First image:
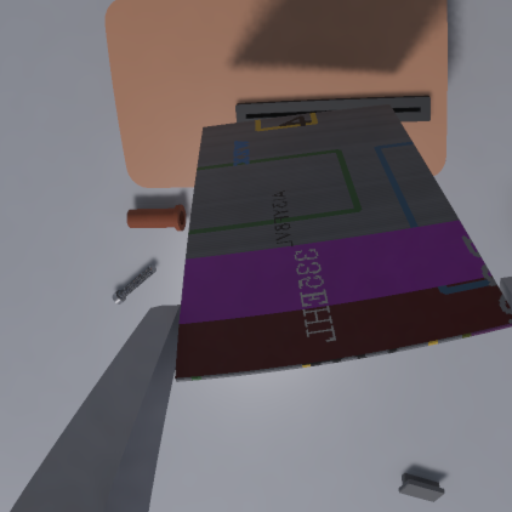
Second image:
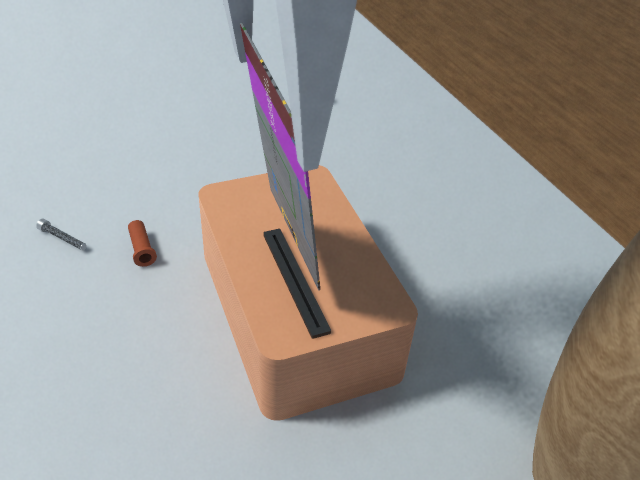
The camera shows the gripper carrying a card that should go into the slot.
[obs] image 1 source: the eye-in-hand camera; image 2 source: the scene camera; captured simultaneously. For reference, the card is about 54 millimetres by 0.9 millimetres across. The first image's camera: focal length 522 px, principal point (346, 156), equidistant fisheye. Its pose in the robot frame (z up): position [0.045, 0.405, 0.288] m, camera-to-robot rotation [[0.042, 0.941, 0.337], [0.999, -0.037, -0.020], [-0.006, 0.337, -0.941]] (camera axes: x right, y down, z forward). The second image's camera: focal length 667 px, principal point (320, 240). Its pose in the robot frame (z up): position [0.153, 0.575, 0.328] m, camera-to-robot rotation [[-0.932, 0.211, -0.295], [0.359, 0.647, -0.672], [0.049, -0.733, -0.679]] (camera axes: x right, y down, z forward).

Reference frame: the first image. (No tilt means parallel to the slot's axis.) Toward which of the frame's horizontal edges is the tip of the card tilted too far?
Toward the top edge

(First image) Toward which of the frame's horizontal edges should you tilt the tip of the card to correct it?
Toward the bottom edge

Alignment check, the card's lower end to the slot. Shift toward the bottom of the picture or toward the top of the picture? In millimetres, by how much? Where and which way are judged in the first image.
down, 2.4 mm

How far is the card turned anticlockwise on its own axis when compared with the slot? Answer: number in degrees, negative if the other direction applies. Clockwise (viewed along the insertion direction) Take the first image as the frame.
1

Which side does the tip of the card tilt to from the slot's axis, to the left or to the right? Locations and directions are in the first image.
left

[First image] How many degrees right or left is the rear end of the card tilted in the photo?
10° right.

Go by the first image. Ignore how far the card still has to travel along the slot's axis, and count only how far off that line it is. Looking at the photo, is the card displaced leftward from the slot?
Yes

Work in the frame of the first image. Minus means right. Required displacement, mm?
-9.7 mm

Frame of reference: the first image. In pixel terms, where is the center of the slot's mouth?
(332, 112)

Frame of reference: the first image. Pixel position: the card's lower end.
(297, 116)

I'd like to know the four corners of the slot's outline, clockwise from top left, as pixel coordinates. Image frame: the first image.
(249, 114), (417, 107), (417, 111), (249, 118)

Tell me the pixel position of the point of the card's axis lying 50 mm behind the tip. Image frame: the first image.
(319, 219)

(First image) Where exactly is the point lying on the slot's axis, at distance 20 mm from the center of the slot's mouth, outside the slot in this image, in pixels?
(330, 131)

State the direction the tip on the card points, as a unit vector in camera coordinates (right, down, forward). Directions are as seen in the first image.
[-0.18, -0.49, 0.86]

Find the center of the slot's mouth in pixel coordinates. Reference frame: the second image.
(294, 277)

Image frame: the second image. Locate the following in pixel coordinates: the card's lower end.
(294, 237)

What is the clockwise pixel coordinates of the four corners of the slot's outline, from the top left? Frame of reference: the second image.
(273, 236), (276, 236), (319, 324), (316, 325)

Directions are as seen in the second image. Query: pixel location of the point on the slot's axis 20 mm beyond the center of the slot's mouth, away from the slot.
(296, 241)

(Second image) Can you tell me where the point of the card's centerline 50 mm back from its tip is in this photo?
(281, 155)

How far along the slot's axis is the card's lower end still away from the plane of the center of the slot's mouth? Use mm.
13.0 mm

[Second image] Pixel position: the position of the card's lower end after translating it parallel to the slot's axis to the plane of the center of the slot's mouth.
(293, 260)

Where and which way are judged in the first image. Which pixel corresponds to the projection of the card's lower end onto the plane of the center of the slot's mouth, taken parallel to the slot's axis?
(301, 104)
